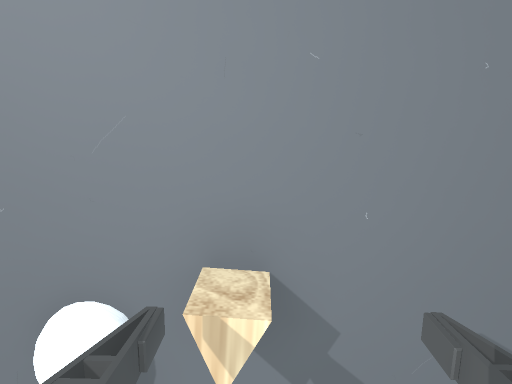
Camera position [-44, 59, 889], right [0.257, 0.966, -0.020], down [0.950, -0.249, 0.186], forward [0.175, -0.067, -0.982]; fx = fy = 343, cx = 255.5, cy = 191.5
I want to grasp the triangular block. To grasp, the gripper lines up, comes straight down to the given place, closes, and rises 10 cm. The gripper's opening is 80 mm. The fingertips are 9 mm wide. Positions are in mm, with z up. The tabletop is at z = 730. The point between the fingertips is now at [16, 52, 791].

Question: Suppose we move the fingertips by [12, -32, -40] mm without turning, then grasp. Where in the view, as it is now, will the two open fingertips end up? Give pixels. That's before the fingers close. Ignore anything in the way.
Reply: [129, 311] and [311, 314]

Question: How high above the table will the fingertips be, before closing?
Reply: 20 mm

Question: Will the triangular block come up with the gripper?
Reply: Yes

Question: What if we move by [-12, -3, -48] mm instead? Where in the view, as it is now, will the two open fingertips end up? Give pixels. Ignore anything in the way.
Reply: [181, 238] and [361, 241]

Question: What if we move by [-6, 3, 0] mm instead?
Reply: [166, 301] and [426, 306]

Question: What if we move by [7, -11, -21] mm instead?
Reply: [159, 312] and [371, 316]

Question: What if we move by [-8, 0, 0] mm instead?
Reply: [157, 297] and [417, 302]

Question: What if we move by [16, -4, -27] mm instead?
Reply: [187, 319] and [388, 323]

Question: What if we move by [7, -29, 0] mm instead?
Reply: [85, 358] and [333, 364]

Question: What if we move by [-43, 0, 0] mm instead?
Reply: [120, 189] and [395, 193]
